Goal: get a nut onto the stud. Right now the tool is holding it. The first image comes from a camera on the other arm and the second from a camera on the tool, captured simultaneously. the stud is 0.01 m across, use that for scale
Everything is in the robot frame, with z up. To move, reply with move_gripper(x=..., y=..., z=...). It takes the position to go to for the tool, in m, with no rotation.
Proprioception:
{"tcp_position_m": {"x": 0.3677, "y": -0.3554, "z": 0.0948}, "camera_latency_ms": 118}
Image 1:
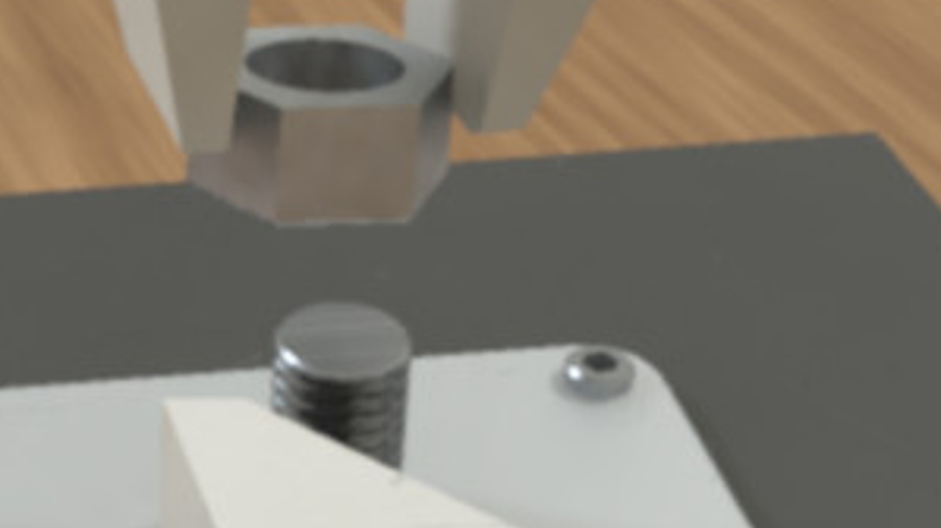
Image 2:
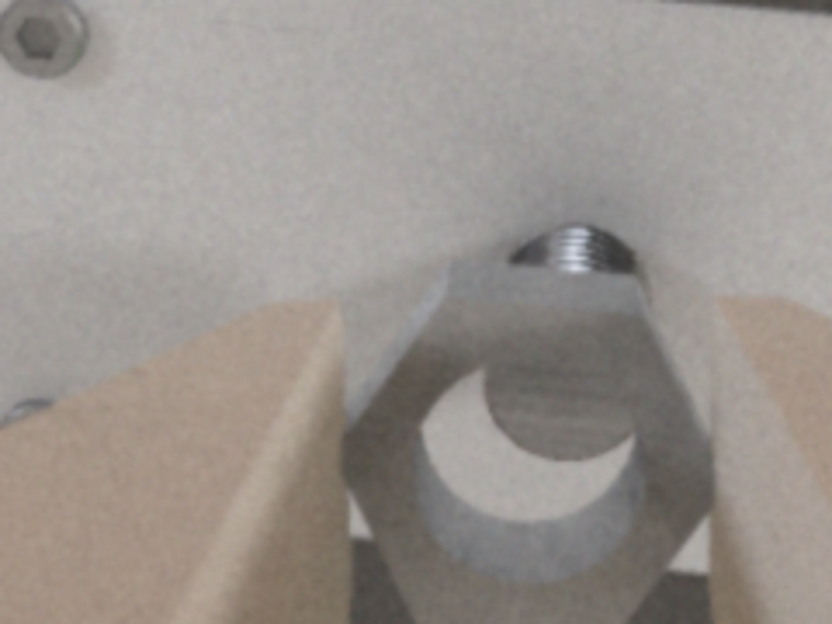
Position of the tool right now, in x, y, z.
{"x": 0.3677, "y": -0.3554, "z": 0.0948}
